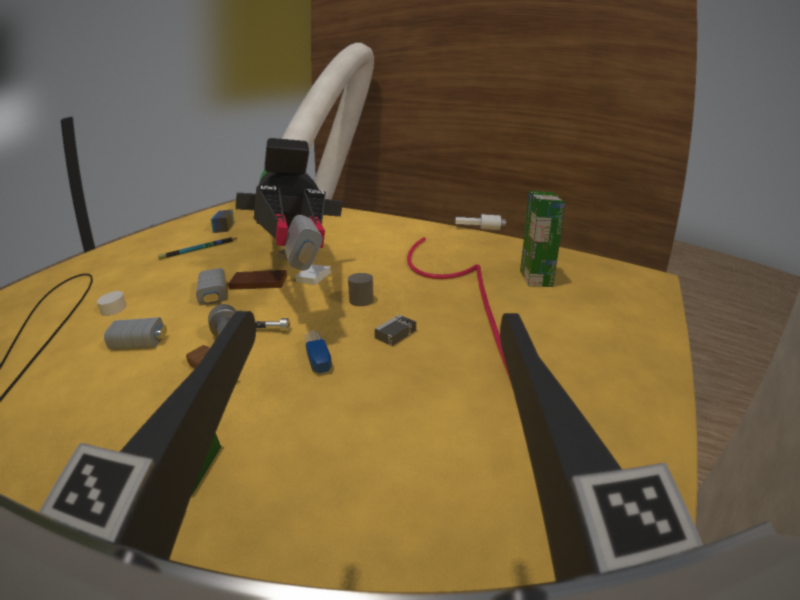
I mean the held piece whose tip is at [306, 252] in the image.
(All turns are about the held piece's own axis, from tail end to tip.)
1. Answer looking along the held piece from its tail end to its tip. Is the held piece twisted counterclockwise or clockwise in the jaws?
Counterclockwise
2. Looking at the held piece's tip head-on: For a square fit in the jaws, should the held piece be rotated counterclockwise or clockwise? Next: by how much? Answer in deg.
Counterclockwise, 19°
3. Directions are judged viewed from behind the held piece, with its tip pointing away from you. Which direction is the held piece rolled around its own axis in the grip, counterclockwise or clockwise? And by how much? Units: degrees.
Counterclockwise, 19°
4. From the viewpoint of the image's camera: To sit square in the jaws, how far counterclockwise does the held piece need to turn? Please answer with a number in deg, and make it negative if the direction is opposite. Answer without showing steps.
19
